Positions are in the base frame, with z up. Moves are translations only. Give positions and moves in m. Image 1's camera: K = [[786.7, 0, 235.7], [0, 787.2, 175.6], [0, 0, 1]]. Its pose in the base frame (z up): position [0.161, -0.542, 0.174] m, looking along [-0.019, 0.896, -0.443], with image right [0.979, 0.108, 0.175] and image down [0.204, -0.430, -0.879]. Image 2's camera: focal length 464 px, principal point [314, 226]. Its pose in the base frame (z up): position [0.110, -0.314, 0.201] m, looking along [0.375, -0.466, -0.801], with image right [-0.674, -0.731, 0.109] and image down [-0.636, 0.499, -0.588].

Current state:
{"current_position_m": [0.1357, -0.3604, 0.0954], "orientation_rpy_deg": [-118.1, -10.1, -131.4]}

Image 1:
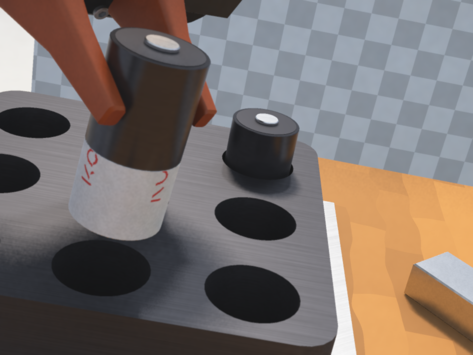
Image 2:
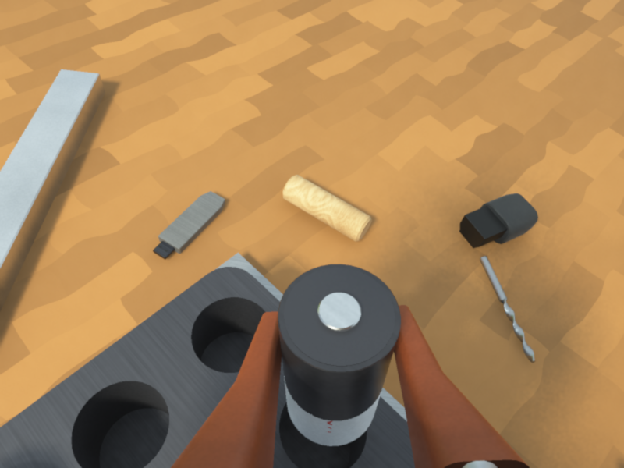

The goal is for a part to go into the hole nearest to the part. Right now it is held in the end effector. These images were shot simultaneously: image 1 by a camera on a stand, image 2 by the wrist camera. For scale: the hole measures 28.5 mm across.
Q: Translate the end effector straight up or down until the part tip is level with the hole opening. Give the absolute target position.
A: [0.1357, -0.3604, 0.0761]

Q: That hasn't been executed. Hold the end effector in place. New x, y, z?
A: [0.1357, -0.3604, 0.0954]
